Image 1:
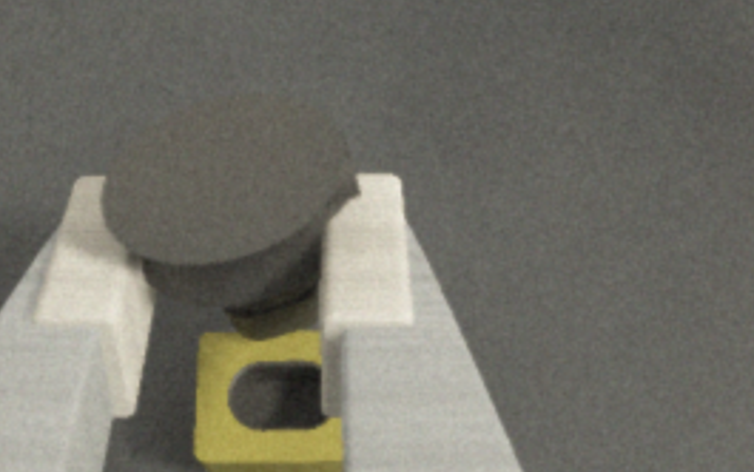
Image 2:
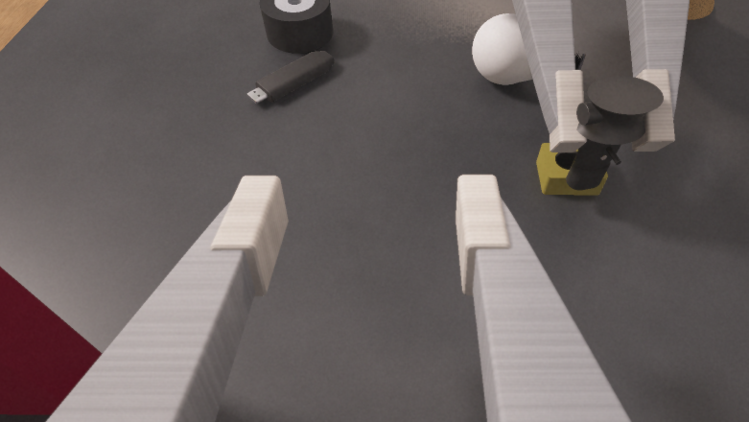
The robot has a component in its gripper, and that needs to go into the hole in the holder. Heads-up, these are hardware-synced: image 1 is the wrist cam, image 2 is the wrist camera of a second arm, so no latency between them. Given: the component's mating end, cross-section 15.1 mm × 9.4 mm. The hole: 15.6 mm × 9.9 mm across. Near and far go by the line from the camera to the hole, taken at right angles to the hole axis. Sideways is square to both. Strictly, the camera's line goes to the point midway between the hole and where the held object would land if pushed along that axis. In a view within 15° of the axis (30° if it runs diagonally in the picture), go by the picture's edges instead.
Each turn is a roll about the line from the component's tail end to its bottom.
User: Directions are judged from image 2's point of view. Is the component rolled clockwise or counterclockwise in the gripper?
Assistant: counterclockwise

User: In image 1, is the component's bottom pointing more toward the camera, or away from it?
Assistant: away

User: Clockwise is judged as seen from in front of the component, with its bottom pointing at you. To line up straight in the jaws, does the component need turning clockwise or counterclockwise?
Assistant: counterclockwise
